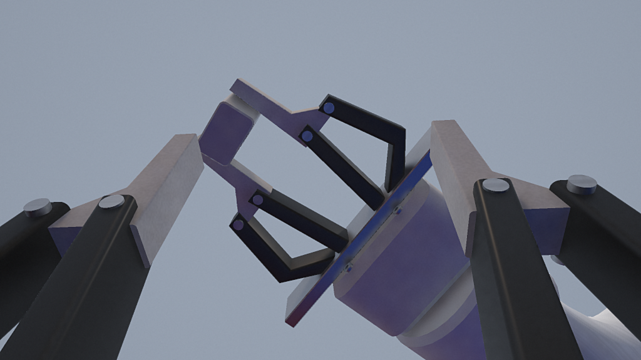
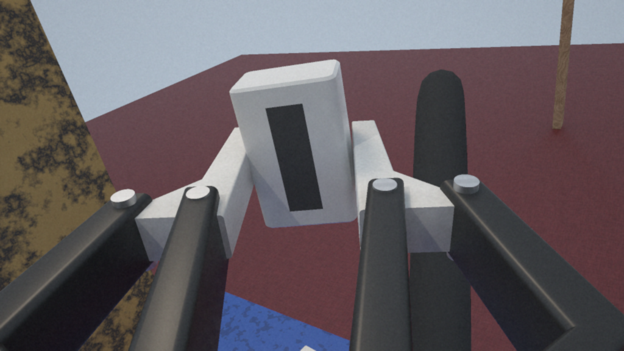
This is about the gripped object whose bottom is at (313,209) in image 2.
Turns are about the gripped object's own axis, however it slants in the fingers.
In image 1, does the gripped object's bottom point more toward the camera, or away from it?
toward
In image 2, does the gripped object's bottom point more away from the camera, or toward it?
away
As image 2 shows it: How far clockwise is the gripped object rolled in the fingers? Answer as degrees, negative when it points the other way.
+5
